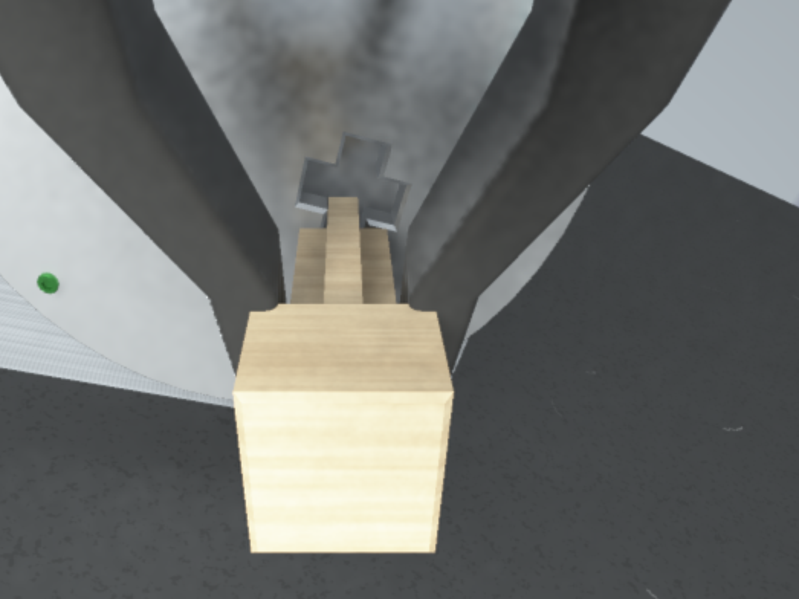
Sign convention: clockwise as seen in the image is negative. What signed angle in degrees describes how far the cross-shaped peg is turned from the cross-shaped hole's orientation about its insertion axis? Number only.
14.7

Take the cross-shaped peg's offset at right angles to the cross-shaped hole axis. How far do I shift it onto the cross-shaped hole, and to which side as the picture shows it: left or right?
4 mm to the right

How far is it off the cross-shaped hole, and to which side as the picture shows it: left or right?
4 mm to the left

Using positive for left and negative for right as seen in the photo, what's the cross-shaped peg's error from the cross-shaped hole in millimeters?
+4 mm

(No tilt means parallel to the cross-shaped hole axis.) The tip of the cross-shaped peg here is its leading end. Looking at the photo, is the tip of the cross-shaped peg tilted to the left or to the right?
To the right.

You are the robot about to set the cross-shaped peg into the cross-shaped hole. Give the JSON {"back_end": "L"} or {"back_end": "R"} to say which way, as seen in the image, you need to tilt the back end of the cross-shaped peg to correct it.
{"back_end": "R"}

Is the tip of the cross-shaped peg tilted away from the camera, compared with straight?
Yes

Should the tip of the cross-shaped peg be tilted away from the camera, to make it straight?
No

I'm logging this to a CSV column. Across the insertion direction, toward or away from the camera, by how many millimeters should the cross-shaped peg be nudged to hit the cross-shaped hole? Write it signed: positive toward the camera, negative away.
8

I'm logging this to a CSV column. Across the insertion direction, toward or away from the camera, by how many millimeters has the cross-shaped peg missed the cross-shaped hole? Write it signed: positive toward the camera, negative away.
-8

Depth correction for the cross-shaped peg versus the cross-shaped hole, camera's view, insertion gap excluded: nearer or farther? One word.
nearer
